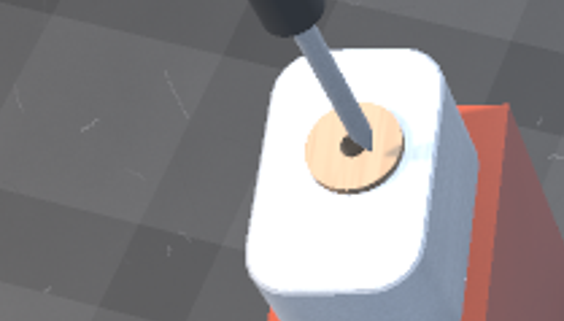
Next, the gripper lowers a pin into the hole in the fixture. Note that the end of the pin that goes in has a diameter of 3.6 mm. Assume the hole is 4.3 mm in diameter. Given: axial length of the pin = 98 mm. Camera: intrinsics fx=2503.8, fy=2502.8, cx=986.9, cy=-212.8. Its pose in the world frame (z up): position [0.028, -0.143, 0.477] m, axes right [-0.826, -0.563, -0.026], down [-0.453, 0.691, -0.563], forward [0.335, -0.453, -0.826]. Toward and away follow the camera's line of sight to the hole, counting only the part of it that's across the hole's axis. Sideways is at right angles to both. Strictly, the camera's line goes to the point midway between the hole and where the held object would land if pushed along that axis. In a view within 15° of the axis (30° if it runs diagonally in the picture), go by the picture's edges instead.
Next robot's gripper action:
Swing the pin's top 7.8 degrees toward the camera, pivoting on its lower end. Move the pin 2.0 mm left and 3.7 mm away from the camera. Then slide it straight in.
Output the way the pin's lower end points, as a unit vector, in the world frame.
[-0.13, 0.04, -0.99]
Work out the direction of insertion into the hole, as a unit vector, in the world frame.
[0.00, 0.00, -1.00]
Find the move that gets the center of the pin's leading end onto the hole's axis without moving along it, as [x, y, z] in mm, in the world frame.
[4.2, 0.3, 0.0]
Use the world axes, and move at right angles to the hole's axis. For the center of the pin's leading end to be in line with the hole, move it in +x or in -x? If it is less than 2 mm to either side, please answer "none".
+x
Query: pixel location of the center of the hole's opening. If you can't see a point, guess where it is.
(353, 144)
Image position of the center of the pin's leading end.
(370, 150)
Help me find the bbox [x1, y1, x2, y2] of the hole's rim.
[339, 132, 366, 157]
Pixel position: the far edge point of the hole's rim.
(347, 134)
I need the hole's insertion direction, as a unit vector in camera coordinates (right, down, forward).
[0.03, 0.56, 0.83]
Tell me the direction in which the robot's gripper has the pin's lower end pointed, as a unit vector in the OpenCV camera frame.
[0.11, 0.64, 0.76]
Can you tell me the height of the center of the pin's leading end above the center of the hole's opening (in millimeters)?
2.3
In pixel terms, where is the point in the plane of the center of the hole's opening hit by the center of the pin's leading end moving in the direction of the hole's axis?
(374, 156)
